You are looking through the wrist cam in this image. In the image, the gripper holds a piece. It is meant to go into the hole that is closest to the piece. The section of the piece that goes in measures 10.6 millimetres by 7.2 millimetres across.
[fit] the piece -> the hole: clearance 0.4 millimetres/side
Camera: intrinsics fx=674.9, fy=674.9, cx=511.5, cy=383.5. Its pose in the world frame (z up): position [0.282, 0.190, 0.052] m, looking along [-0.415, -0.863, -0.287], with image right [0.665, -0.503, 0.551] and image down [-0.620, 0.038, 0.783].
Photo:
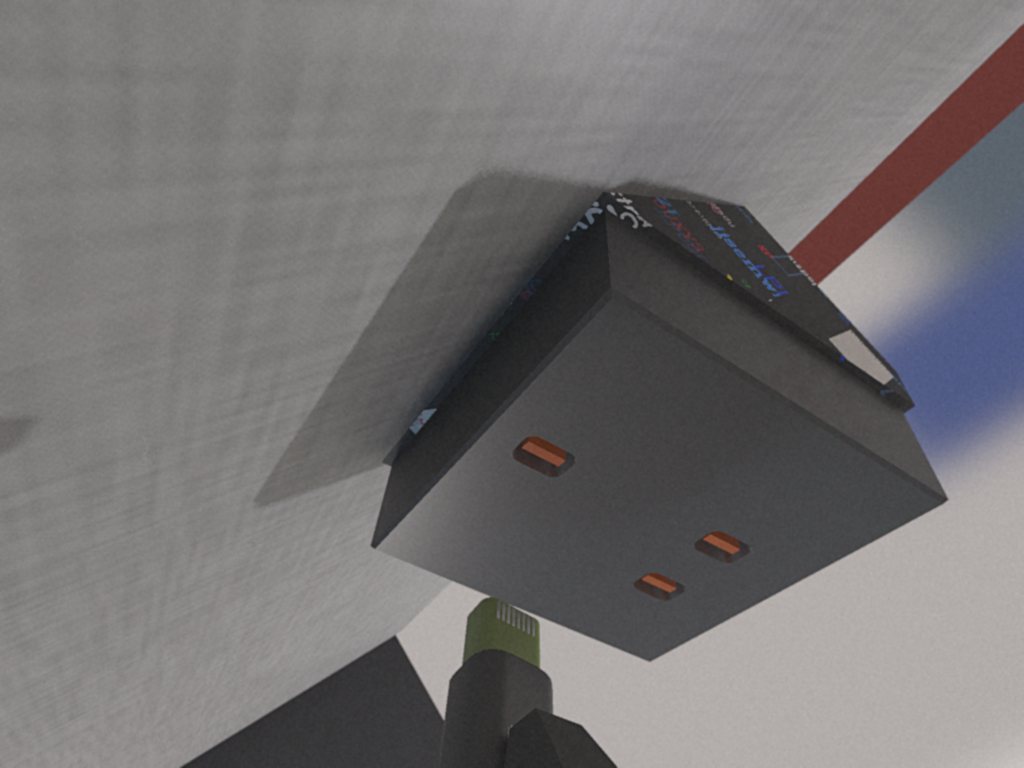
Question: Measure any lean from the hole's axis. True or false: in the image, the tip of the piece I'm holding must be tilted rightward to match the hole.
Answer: True

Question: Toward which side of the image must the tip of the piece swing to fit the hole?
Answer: Right

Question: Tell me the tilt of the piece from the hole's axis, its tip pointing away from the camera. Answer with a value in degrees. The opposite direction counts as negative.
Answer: 14

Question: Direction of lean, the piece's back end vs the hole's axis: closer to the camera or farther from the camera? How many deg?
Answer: Closer, 14°

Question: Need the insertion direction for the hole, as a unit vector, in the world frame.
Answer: [0.15, -0.70, -0.70]

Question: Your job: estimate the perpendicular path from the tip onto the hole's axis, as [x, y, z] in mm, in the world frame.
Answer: [5.7, -0.7, 1.9]

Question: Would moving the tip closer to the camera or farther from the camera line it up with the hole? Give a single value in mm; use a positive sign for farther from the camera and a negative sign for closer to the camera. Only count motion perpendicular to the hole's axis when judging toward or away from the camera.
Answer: -3.2

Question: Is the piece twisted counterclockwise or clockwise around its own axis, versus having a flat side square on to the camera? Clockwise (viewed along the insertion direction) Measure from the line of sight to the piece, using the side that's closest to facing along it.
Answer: Clockwise
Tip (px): x=503, y=621
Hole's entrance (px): x=543, y=457
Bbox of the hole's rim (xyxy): [511, 436, 575, 477]
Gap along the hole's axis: 31.7 mm
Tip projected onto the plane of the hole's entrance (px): x=516, y=467
